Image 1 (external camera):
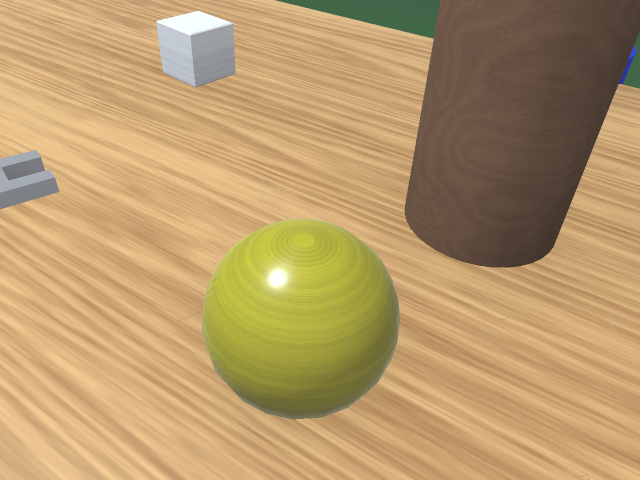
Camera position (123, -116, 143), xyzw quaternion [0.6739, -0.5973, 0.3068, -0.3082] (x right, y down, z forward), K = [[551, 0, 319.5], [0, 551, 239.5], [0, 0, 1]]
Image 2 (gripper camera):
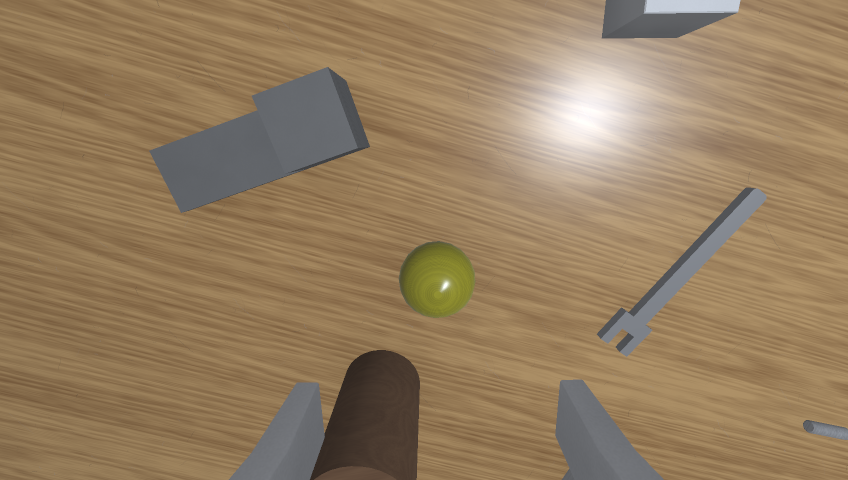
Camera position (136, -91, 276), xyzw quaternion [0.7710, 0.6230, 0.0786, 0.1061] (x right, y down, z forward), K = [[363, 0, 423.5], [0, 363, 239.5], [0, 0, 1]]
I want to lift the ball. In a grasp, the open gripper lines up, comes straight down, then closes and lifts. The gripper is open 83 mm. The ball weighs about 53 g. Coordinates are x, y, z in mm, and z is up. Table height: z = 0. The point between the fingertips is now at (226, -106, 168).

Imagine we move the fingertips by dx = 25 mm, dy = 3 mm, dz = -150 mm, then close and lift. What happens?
It's held firmly, and lifts cleanly.

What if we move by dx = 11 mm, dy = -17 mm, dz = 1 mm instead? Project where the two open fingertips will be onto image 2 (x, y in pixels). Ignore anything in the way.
(284, 446) and (514, 445)

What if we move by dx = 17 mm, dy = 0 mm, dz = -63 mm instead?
(364, 352) and (520, 351)

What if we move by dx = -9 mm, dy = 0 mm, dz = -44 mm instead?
(343, 326) and (522, 324)

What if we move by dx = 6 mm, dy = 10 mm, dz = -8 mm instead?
(359, 404) and (579, 402)
